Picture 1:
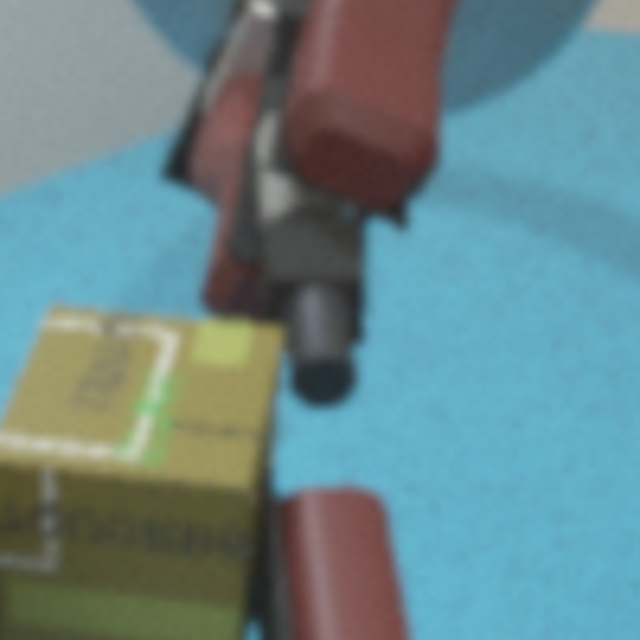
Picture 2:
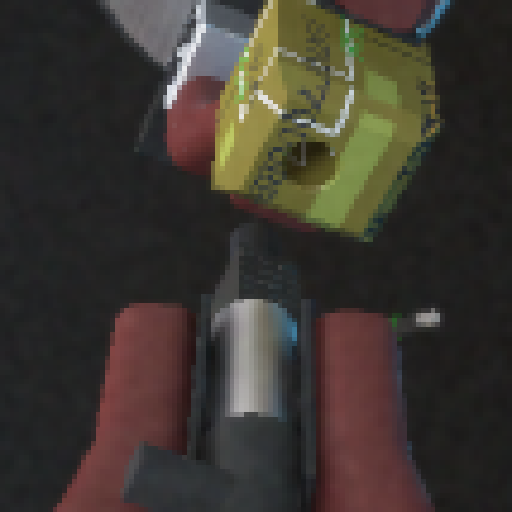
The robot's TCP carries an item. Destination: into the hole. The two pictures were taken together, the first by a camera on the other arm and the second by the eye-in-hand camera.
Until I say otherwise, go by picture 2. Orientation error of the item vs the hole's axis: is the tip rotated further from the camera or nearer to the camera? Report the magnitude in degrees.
further, 9 deg

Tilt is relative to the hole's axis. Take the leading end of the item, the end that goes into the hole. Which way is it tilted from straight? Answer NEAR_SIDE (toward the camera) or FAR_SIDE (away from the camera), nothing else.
FAR_SIDE

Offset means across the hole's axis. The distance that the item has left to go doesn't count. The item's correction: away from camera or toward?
Toward the camera.
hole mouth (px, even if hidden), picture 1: [175, 388]
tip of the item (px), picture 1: [323, 383]
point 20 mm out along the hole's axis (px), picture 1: [214, 256]
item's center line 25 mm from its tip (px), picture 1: [306, 208]
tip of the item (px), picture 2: [254, 242]
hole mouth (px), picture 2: [310, 166]
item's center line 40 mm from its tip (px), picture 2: [251, 472]
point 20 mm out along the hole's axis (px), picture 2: [313, 287]
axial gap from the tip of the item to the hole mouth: 0.6 mm
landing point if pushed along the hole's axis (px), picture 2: [254, 239]
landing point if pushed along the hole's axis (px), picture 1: [322, 387]

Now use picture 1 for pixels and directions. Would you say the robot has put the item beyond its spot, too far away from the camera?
No

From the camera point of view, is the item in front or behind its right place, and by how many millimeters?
In front, 3.2 mm
